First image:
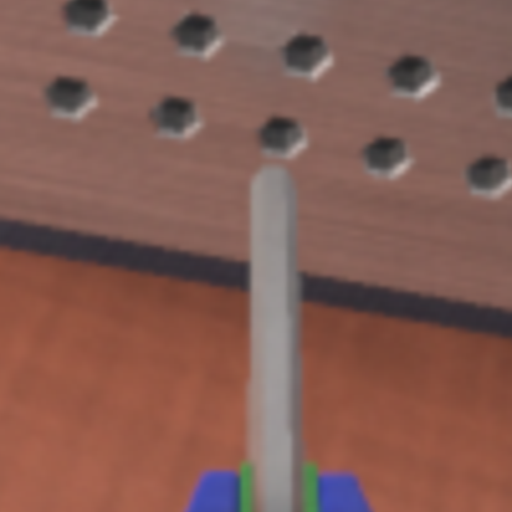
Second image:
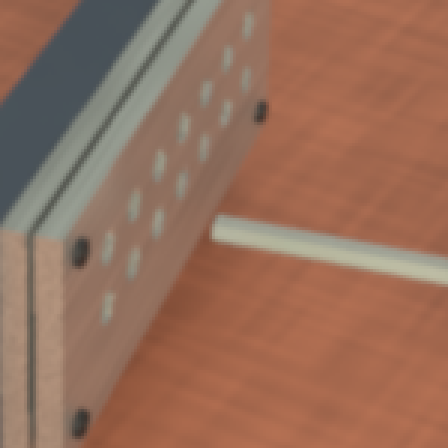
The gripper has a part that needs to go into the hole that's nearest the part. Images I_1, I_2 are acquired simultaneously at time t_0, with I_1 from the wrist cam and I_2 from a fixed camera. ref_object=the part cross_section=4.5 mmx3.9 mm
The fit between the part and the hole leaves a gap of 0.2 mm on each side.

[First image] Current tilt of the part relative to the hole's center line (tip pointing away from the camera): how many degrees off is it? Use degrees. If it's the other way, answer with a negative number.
0

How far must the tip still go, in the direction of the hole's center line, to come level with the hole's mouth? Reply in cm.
0.97 cm

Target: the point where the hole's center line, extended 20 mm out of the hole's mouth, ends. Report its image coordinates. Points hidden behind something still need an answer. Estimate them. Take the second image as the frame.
(280, 245)

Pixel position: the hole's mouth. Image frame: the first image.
(281, 137)

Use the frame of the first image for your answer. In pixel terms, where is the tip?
(273, 181)

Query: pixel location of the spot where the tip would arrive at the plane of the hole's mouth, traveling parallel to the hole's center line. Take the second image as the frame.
(156, 216)

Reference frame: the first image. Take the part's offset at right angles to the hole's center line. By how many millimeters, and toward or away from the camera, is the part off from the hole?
2.1 mm toward the camera.

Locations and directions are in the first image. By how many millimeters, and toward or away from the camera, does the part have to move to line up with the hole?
2.1 mm away from the camera.

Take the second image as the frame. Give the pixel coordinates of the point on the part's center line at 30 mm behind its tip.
(400, 263)

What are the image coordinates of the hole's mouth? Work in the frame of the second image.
(159, 221)

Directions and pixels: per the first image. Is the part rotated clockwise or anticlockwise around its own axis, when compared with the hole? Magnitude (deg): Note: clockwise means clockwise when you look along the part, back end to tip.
Can't tell exactly from this view: probably between 12° clockwise and 24° anticlockwise. I'd look again from closer, or from another side.

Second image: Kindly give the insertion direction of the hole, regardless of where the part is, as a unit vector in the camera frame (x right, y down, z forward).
[-0.97, -0.15, 0.18]

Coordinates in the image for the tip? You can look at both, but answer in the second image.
(215, 228)

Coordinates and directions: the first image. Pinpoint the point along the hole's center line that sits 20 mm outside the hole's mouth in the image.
(283, 269)

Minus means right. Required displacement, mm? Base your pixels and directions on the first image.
-0.9 mm

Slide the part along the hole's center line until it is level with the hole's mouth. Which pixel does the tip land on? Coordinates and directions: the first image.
(272, 121)

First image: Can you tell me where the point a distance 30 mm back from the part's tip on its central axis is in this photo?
(275, 414)
